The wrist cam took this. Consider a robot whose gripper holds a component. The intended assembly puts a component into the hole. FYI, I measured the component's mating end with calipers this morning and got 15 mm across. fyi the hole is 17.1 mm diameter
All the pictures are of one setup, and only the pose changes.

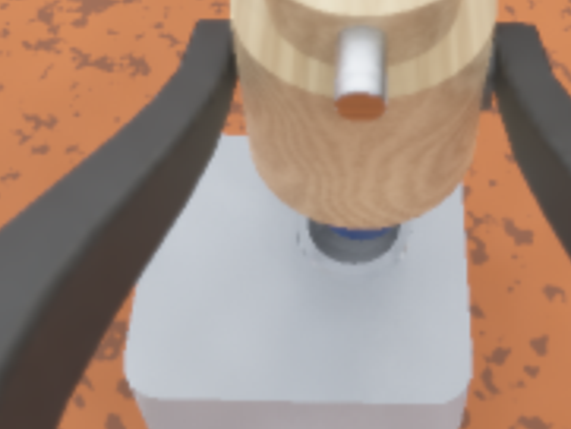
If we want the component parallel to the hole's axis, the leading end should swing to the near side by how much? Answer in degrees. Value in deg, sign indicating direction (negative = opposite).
0
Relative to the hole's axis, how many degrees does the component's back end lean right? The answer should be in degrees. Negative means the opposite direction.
0
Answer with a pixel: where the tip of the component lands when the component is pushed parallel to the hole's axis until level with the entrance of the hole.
x=360, y=217
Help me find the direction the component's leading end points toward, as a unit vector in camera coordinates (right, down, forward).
[0.00, 0.66, 0.75]

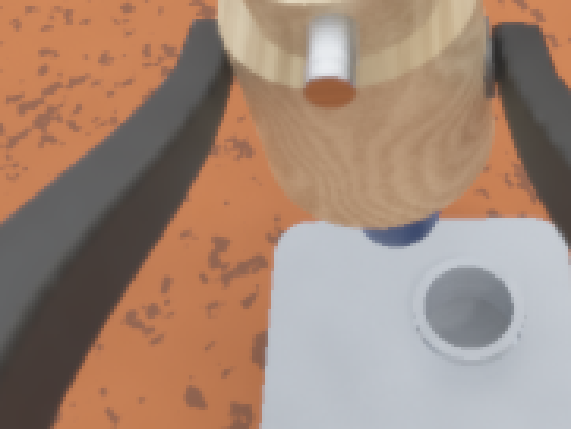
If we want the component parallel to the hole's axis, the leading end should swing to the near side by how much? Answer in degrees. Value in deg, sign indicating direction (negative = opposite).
-1
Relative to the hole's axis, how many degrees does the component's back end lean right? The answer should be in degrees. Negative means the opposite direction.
-5
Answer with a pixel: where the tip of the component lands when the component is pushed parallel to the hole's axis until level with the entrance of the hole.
x=403, y=275
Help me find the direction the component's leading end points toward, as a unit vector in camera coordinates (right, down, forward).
[0.16, 0.69, 0.71]

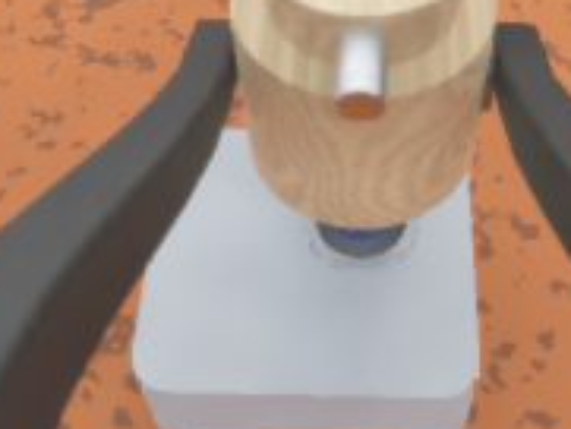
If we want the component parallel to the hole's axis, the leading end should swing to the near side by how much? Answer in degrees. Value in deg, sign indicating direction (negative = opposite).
0
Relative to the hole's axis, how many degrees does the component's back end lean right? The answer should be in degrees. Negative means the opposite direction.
0
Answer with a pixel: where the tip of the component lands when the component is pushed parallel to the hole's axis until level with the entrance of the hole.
x=360, y=216
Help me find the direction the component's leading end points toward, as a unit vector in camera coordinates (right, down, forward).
[0.00, 0.66, 0.75]

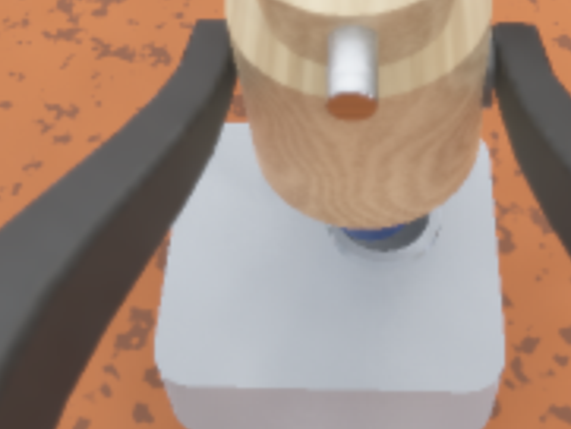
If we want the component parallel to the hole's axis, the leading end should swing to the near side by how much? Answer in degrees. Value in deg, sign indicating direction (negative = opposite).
0
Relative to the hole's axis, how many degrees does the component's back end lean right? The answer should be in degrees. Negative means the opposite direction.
-3
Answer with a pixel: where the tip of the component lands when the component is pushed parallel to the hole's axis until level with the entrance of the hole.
x=371, y=210
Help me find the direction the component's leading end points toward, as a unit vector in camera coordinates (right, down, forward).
[0.05, 0.66, 0.75]

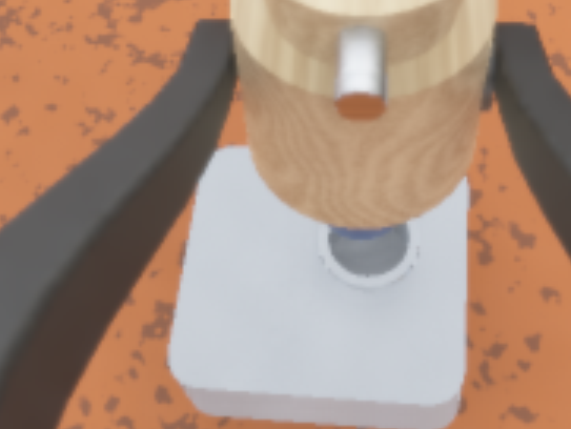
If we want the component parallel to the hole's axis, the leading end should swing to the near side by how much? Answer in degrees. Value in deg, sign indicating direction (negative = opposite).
-7
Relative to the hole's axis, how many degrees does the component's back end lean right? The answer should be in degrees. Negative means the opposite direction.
+3
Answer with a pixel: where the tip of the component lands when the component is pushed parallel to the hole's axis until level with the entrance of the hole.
x=366, y=265
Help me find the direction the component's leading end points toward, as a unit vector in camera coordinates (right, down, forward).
[0.00, 0.66, 0.75]

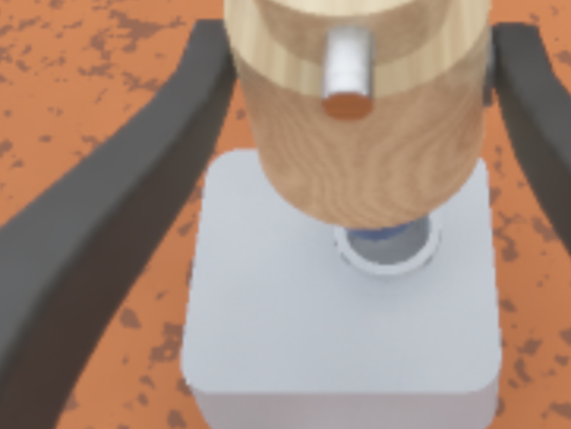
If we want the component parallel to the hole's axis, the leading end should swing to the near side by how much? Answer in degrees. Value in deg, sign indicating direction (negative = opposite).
0
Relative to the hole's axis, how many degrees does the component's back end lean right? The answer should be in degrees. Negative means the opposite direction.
0
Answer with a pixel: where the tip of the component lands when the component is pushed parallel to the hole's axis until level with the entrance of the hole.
x=381, y=252
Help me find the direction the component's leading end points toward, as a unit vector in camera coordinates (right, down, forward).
[0.07, 0.66, 0.75]

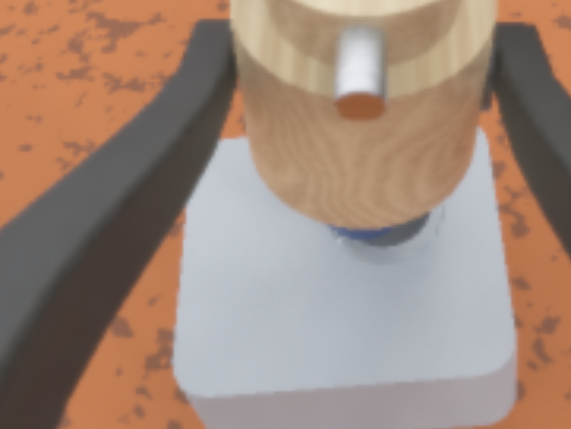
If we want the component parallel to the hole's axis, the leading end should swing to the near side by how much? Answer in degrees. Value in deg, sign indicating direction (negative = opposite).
+2
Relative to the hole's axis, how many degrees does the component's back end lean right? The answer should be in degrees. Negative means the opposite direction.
+7
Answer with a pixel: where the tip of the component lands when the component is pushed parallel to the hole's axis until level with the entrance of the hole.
x=363, y=216
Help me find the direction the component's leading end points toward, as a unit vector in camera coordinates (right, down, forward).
[0.00, 0.66, 0.75]

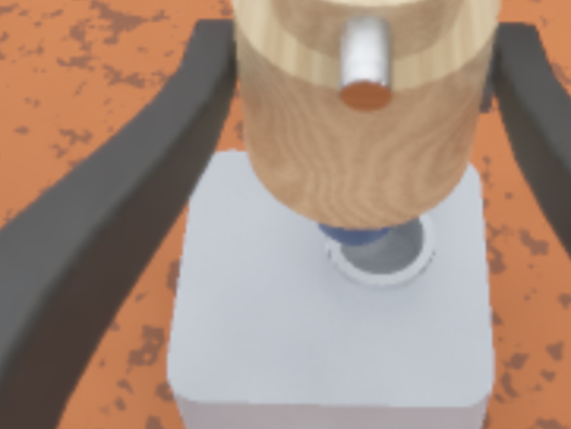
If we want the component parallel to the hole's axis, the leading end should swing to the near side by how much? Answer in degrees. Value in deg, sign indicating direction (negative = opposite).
-2
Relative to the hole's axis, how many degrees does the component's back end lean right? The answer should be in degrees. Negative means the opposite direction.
+2
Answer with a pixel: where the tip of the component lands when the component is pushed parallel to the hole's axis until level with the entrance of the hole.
x=354, y=253
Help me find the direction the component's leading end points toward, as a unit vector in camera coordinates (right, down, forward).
[-0.02, 0.68, 0.73]
